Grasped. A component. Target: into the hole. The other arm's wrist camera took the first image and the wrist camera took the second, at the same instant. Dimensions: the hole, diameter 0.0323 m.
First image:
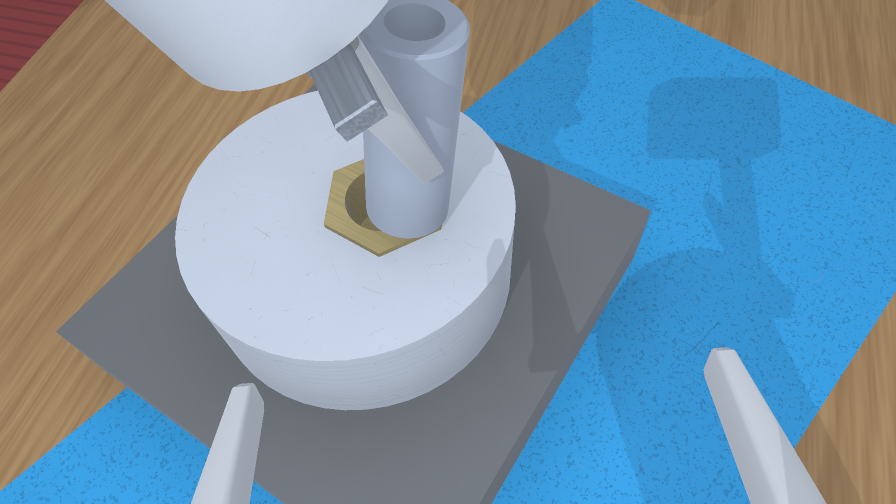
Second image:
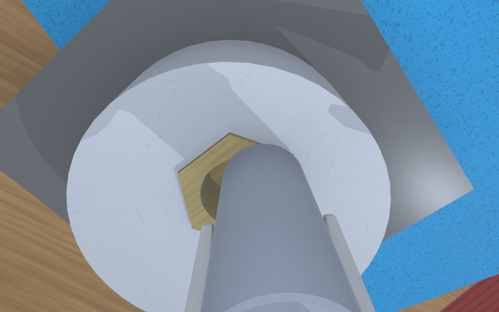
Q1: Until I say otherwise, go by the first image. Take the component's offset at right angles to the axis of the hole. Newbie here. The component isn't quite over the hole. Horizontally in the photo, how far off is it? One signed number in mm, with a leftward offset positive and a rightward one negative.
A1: -7.9 mm

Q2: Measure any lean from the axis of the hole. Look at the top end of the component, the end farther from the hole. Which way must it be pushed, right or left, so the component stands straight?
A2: Left

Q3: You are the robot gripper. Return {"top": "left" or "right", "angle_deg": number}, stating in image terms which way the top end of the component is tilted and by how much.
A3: {"top": "right", "angle_deg": 7}

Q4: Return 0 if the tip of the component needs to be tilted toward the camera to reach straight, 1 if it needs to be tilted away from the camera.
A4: 1

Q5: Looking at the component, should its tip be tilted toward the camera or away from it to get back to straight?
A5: away

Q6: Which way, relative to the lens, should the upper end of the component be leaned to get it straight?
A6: Toward the lens

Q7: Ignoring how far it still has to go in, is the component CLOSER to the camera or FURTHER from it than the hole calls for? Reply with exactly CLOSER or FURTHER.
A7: CLOSER
